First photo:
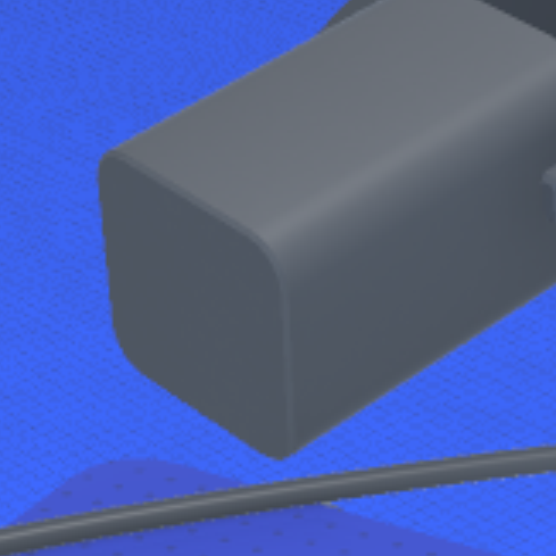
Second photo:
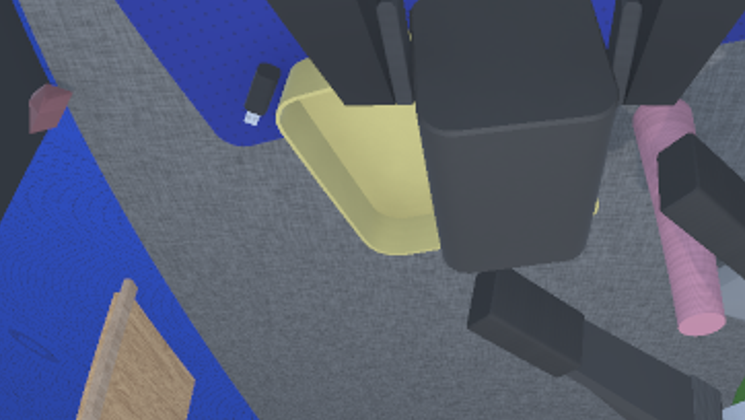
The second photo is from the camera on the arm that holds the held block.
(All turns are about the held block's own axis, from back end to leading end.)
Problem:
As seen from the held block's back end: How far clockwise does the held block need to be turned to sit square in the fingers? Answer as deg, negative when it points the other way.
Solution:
+8

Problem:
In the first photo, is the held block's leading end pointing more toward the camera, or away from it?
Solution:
Toward

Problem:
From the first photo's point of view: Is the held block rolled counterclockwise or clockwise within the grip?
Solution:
Clockwise
